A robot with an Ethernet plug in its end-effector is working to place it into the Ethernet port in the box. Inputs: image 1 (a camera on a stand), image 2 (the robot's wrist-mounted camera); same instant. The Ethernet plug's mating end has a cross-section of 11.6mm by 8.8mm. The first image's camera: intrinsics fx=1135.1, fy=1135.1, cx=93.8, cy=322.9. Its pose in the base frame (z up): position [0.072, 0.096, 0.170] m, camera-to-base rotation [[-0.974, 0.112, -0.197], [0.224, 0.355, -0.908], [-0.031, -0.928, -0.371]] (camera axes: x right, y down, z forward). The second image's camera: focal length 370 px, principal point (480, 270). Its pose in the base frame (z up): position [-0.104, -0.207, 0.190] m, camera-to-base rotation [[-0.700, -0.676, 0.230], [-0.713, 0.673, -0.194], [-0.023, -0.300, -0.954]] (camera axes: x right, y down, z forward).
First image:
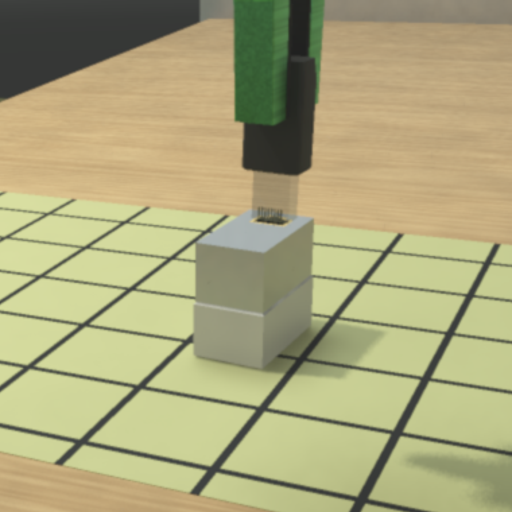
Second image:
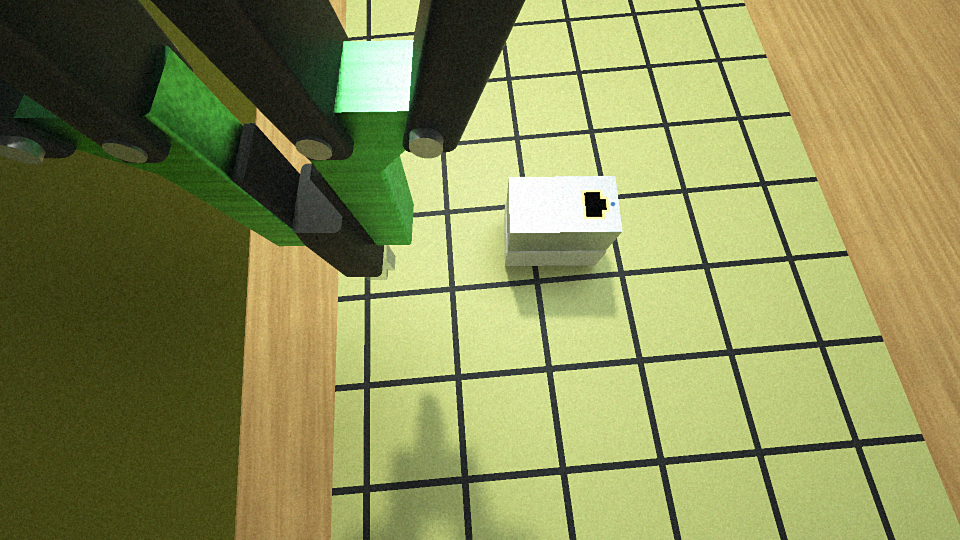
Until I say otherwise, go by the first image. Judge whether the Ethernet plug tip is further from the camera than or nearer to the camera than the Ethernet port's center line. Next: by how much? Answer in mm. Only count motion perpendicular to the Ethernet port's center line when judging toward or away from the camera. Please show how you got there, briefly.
The first image: tip at (274, 218), Ethernet port at (271, 221)
The second image: tip at (379, 263), Ethernet port at (593, 204)
Let g be the gap along the axis, d the offset away from the first image's camera, and s the offset to the right in the first image
s ≈ 0.8 mm
In the first image it looks 0.7 mm out along the axis: 0.96 g + 0.29 d = 0.7
In the second image it looks -51.8 mm across the axis (right is positive): 0.59 d + 0.81 s = -51.8
Solving: g = 27.6 mm, d = -88.9 mm
Final answer: Nearer, 88.9 mm
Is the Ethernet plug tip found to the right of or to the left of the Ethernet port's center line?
Right
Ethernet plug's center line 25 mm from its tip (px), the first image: (278, 135)
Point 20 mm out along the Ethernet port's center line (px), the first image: (272, 169)
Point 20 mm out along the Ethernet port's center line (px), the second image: (607, 179)
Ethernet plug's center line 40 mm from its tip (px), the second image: (333, 211)
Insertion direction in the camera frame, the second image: [0.02, 0.30, 0.95]
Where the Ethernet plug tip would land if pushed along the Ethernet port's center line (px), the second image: (398, 284)
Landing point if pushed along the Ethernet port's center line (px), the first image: (271, 305)
